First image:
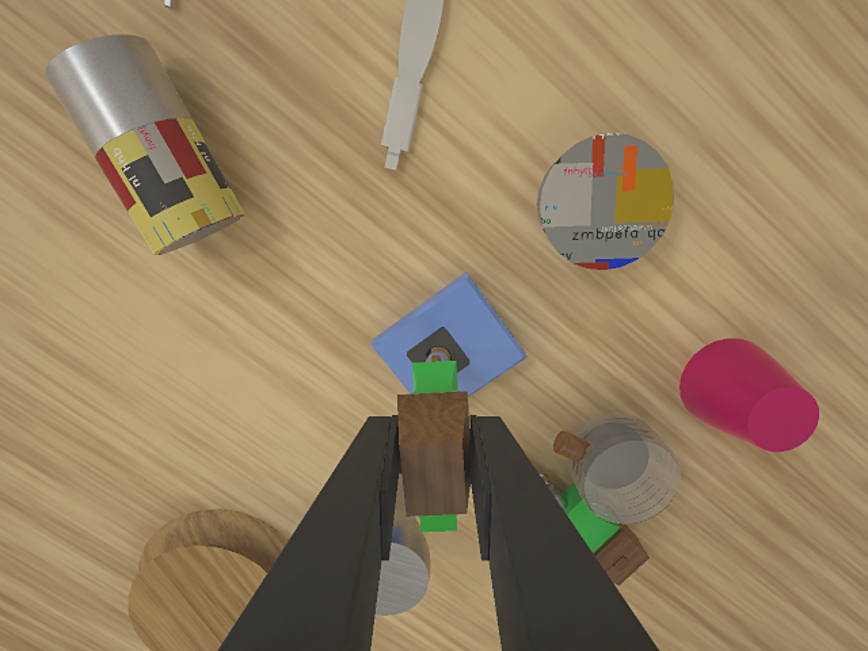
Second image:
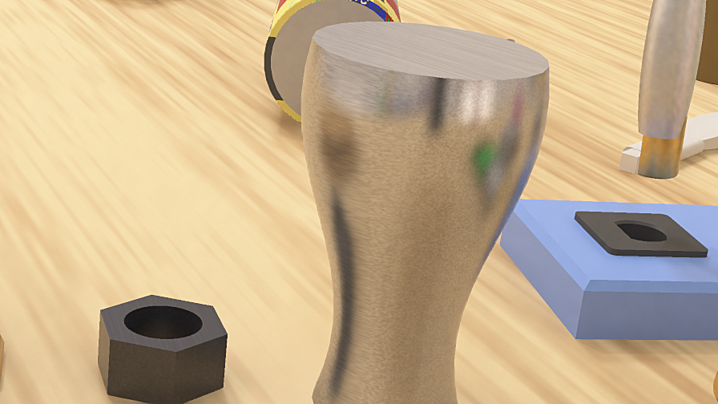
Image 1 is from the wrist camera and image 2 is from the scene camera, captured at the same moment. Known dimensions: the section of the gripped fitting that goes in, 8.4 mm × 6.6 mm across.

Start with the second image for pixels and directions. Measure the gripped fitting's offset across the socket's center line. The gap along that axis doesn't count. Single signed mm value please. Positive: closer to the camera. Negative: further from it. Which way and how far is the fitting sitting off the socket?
-4

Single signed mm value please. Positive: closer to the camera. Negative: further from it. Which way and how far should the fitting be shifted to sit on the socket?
4

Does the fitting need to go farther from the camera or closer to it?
Closer to the camera, by 4 mm.

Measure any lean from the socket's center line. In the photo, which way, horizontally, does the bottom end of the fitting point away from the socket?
Right
